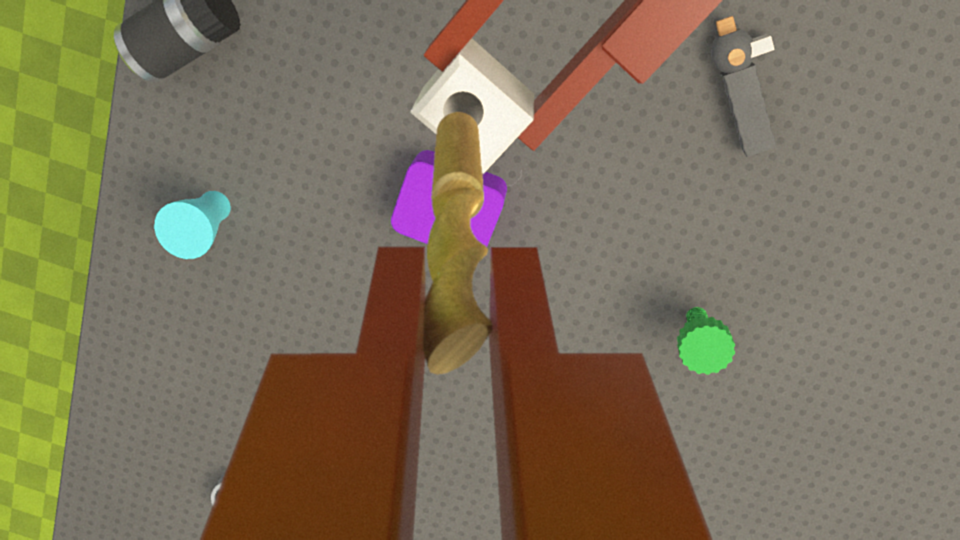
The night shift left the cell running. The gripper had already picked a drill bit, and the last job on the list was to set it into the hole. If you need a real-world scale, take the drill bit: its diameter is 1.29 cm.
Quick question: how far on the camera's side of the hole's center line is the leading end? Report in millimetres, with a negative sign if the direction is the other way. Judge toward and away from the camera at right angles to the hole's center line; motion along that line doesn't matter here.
-0.2
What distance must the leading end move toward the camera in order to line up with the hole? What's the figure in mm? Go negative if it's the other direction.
0.2
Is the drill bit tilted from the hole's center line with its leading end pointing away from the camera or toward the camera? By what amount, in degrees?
away, 1°
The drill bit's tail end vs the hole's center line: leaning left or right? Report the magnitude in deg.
right, 5°
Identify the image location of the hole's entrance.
[463, 111]
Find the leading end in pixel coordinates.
[457, 131]
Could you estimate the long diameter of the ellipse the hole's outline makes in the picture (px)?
41 px
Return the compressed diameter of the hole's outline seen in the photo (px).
40 px
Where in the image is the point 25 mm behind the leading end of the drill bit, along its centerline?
[457, 157]
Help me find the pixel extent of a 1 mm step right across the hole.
3.1
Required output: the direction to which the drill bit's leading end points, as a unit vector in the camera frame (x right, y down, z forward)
[-0.02, -0.43, 0.90]
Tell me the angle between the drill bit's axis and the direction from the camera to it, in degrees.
16°
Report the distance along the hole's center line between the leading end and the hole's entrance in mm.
22.7 mm
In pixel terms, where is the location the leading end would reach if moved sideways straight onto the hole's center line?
[457, 131]
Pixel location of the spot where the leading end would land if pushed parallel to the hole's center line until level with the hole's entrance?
[463, 112]
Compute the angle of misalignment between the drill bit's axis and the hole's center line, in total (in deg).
5°
